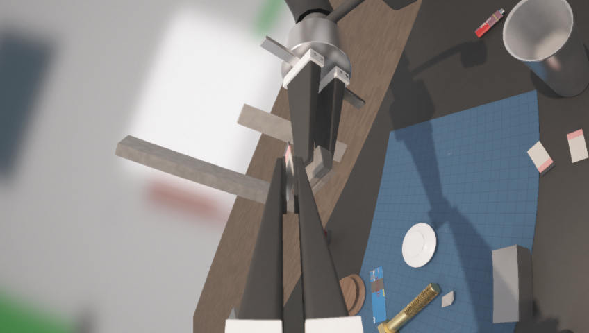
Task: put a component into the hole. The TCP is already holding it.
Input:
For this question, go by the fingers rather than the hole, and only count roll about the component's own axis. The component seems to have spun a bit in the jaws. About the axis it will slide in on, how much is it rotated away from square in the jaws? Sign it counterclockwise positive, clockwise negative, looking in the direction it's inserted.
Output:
-15°
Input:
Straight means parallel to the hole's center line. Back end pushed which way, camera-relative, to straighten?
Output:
Toward the camera.
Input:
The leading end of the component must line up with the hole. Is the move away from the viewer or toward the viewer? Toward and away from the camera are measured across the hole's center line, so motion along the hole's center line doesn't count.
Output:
Away
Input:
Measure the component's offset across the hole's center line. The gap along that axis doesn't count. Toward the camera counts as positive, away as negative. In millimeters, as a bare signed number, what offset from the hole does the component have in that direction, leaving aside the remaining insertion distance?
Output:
31.7
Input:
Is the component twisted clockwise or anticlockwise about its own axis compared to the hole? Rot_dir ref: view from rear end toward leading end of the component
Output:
Anticlockwise
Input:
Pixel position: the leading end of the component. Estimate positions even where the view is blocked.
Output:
(285, 151)
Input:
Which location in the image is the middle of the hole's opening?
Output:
(317, 182)
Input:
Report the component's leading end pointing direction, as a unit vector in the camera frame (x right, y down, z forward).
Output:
[-0.12, -0.70, 0.71]
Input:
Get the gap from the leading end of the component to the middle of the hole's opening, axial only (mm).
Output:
0.7 mm
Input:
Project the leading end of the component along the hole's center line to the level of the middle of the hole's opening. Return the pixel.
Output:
(285, 151)
